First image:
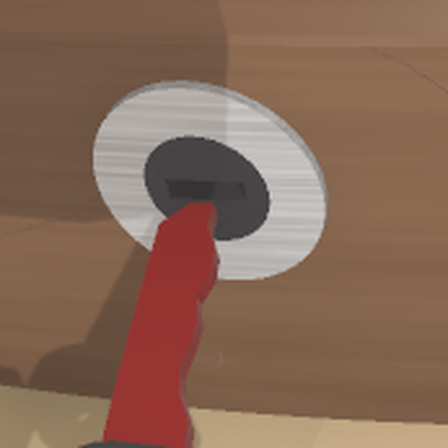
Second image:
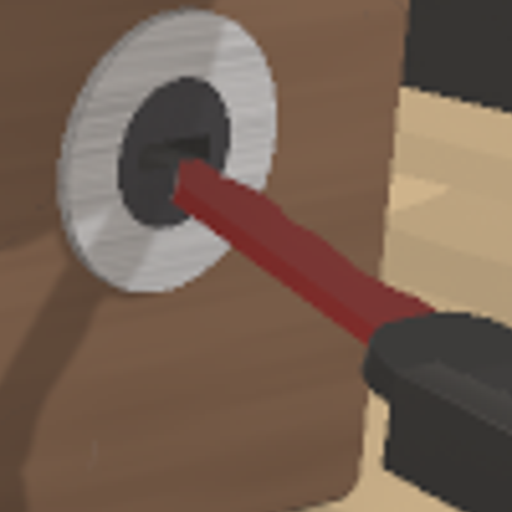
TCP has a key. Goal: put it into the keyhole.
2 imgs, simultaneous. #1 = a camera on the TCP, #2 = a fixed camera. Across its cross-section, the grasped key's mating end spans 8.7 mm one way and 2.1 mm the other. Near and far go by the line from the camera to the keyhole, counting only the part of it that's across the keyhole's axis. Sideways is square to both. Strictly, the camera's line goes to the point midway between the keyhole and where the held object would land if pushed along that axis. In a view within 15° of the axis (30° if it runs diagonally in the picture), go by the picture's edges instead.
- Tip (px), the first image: (204, 208)
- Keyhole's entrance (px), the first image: (206, 190)
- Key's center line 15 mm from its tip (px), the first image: (174, 326)
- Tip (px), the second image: (186, 170)
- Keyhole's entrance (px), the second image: (174, 153)
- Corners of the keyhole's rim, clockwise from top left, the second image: (140, 145), (210, 133), (208, 160), (137, 172)
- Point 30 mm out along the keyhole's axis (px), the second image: (414, 242)
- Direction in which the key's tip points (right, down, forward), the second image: [-0.57, -0.43, 0.70]
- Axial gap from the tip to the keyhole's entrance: 1.7 mm
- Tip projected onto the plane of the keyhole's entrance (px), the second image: (173, 165)
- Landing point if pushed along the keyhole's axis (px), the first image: (208, 198)
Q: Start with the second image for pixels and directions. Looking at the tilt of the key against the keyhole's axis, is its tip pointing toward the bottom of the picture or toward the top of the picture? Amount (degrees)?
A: 13° up
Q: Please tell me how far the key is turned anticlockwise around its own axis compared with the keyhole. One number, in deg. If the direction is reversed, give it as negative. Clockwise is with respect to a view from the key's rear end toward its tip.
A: 0
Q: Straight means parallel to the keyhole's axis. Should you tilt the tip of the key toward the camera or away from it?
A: away
